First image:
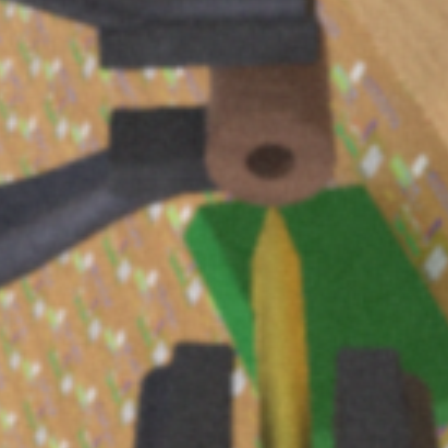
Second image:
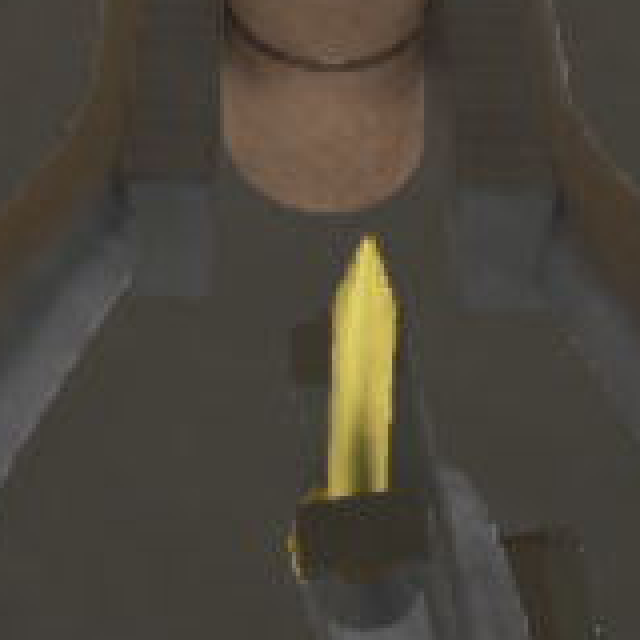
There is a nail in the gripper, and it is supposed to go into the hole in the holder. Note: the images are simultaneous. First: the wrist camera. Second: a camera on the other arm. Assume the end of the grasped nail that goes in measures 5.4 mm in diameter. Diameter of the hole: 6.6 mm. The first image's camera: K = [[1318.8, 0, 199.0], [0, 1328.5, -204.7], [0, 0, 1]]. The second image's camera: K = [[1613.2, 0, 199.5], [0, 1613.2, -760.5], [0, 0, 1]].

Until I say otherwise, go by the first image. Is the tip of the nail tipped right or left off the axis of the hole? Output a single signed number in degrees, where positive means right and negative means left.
-2
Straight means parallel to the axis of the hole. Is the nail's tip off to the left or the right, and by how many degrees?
The left, 2°
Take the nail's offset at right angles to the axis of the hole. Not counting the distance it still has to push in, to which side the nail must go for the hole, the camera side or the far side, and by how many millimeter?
To the far side, 4.2 mm.
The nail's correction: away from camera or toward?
Away from the camera.
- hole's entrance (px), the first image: [271, 162]
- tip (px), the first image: [272, 208]
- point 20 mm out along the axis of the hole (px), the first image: [273, 291]
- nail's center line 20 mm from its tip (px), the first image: [280, 355]
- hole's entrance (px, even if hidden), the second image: [322, 132]
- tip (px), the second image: [368, 238]
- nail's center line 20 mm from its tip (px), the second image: [360, 405]
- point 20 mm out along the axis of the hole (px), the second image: [319, 313]
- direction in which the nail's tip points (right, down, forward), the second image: [0.01, -0.95, -0.30]
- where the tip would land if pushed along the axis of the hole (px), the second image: [371, 133]
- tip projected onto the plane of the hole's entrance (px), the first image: [271, 138]
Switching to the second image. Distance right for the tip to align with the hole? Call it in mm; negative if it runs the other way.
-4.1
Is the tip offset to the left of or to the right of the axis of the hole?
right
